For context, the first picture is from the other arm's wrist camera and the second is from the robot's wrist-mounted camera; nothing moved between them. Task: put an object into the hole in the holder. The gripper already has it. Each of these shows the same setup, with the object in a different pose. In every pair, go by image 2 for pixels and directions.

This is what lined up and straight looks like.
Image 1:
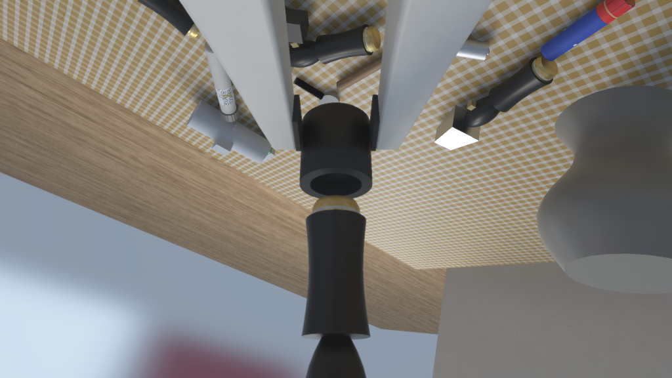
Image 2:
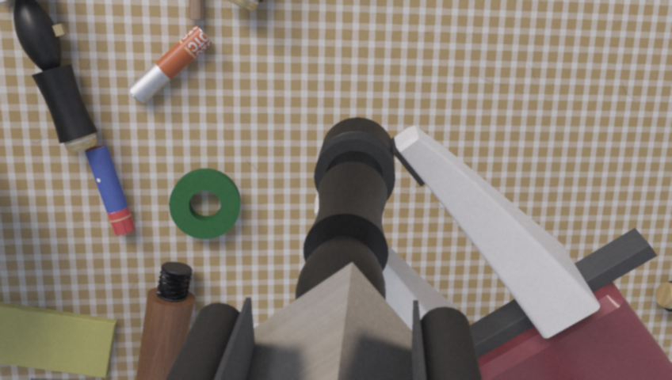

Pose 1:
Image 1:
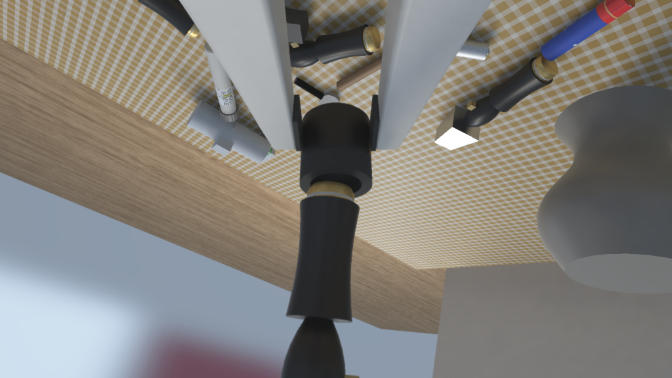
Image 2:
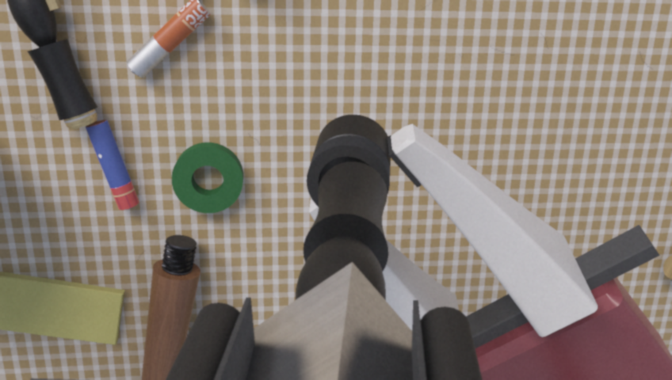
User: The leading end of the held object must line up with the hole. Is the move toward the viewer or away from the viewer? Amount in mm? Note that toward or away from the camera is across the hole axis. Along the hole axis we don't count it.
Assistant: 0 mm
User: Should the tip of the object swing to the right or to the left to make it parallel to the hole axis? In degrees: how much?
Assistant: right, 1°
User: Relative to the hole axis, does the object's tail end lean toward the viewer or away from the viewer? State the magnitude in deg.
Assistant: toward, 6°
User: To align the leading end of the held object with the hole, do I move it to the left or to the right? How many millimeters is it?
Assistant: left, 2 mm
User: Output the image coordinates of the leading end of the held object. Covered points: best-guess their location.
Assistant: (353,186)
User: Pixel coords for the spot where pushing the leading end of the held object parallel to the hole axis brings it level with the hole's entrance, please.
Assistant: (353,183)
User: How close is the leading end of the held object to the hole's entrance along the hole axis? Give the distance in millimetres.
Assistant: 2 mm

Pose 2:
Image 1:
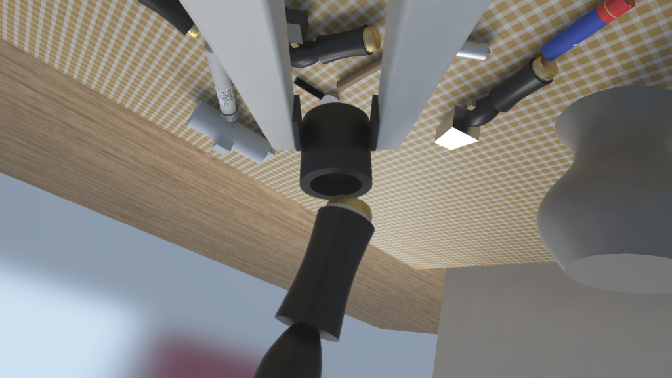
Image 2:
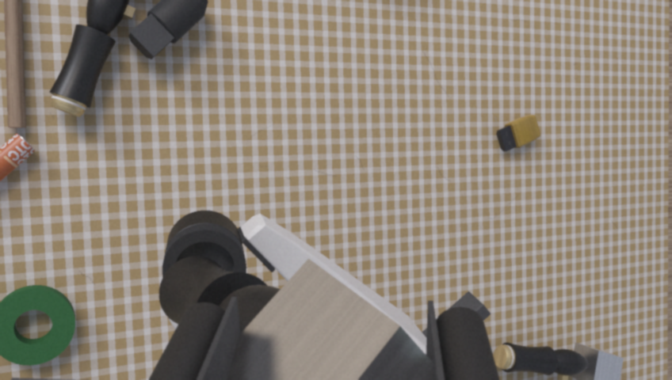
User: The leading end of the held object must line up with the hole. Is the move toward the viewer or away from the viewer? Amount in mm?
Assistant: toward, 3 mm
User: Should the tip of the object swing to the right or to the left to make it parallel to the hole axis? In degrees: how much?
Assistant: right, 16°
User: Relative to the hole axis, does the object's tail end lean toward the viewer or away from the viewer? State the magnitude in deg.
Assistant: toward, 12°
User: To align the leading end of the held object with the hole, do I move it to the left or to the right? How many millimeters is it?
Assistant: right, 4 mm
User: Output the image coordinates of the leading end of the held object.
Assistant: (189,287)
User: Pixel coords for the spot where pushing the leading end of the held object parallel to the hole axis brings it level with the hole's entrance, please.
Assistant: (189,279)
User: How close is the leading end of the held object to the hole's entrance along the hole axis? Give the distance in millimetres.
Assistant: 7 mm

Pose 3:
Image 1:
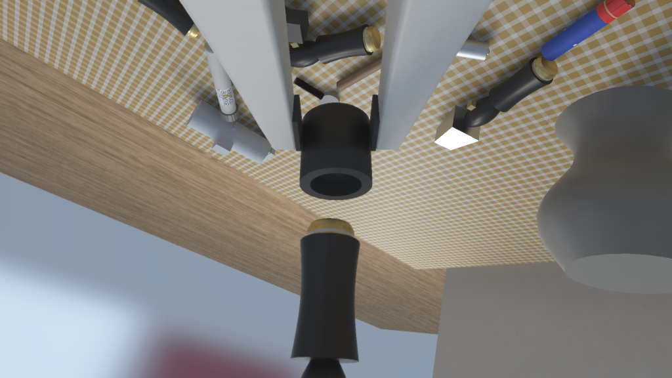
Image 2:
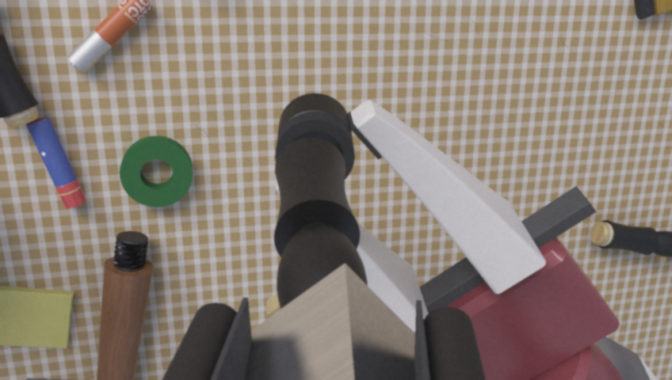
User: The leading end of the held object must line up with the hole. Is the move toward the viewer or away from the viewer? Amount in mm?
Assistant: away, 4 mm
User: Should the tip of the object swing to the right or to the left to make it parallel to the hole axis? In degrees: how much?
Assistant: right, 3°
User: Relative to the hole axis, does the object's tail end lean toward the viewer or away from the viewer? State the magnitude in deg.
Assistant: 0°
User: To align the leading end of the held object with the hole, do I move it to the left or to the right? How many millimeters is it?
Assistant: right, 2 mm
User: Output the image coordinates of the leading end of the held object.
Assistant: (309,160)
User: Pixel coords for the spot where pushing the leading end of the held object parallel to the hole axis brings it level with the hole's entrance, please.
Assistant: (309,143)
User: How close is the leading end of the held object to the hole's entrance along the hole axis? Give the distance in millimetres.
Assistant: 12 mm
